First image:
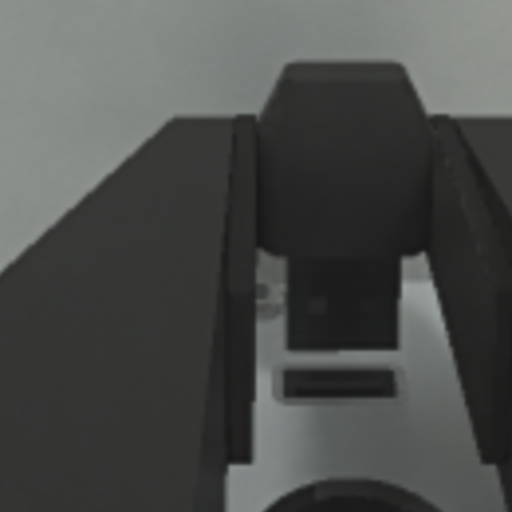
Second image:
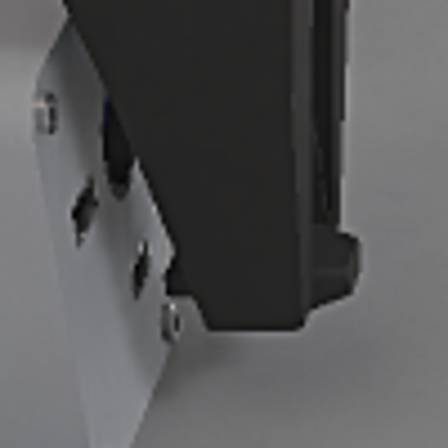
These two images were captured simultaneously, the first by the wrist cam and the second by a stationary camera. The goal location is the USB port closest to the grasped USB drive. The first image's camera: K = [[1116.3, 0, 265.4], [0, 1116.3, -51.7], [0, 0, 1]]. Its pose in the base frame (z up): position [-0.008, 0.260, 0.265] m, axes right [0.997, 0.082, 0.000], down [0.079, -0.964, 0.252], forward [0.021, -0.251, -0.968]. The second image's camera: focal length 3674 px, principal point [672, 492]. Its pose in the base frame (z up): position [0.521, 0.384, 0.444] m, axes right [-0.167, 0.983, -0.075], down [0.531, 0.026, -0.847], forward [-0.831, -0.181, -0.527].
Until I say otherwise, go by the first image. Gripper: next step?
It's lined up and straight, so slide it straight in.
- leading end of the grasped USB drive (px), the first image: [341, 340]
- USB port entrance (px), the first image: [339, 383]
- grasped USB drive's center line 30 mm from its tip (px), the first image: [345, 79]
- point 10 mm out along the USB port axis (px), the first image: [341, 302]
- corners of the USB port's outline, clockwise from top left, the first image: [282, 369], [394, 369], [399, 398], [282, 398]
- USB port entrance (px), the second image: [140, 271]
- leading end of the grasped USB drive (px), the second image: [172, 270]
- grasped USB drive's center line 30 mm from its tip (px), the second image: [349, 266]
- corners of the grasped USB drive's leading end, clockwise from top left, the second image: [177, 241], [181, 265], [167, 299], [163, 275]
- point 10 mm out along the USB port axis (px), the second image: [199, 269]
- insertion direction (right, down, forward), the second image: [-0.99, 0.02, 0.11]
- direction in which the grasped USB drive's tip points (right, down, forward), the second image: [-0.99, 0.02, 0.11]
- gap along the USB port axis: 5 mm
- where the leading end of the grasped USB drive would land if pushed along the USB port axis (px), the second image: [140, 271]
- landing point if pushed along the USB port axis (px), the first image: [340, 383]
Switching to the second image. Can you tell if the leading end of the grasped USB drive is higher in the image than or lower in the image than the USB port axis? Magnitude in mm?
0 mm
